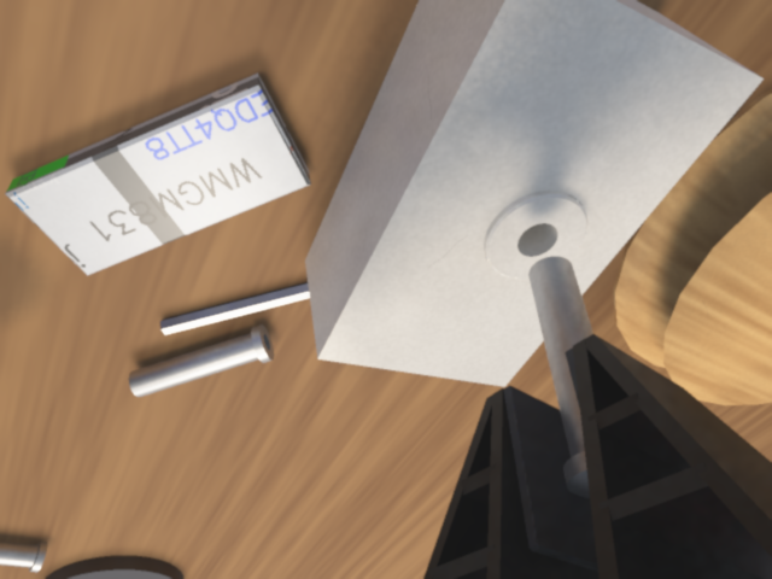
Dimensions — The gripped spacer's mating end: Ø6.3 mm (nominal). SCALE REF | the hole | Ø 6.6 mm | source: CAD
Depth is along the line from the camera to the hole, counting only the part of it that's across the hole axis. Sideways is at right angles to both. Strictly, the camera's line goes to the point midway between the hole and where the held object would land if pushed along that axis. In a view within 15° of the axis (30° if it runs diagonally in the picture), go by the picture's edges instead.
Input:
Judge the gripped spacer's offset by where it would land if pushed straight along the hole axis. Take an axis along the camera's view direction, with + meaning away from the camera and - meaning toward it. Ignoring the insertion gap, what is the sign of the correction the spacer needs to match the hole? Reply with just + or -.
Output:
+
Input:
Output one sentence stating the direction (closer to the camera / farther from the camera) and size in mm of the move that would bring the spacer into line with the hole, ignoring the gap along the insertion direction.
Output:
Move it 2 mm farther from the camera.
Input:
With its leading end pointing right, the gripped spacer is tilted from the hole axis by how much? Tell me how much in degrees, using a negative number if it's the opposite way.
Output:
+11
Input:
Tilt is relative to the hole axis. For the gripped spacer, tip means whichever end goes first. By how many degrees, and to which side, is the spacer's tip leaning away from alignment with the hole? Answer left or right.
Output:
11 degrees, right
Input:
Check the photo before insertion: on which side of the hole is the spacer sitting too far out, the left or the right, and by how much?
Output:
The left, 1 mm
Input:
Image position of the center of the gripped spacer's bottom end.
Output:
(550, 271)
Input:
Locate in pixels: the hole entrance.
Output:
(537, 240)
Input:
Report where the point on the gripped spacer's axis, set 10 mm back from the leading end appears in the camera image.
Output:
(565, 325)
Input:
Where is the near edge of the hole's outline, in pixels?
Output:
(530, 227)
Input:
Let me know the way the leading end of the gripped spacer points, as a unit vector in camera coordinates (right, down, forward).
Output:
[0.00, -0.73, 0.68]
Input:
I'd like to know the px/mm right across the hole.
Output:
6.6
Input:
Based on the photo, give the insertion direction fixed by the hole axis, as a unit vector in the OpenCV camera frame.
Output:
[-0.18, -0.67, 0.72]
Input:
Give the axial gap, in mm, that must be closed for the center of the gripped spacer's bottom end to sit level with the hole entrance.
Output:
9 mm
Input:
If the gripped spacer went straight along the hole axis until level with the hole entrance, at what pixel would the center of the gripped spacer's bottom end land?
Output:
(528, 234)
